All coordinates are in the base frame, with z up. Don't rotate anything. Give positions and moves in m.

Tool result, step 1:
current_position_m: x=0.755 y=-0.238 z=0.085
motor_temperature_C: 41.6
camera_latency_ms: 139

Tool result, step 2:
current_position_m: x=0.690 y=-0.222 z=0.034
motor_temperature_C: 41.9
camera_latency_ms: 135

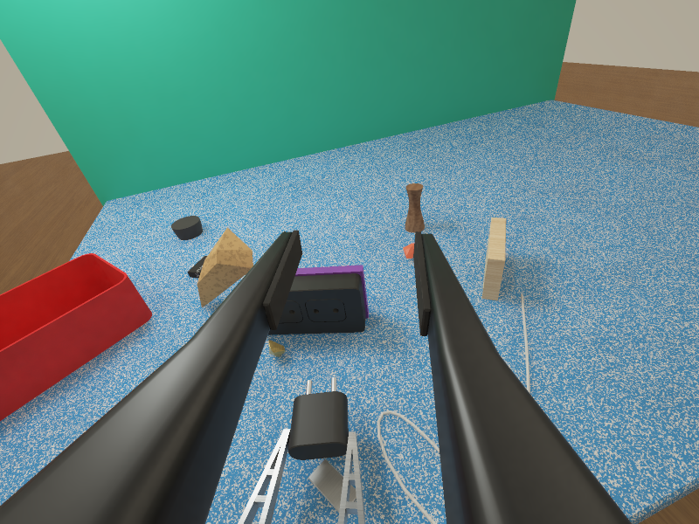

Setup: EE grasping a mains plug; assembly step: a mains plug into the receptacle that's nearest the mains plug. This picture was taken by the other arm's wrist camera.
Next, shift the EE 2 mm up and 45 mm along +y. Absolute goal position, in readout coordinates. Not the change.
x=0.690 y=-0.177 z=0.036
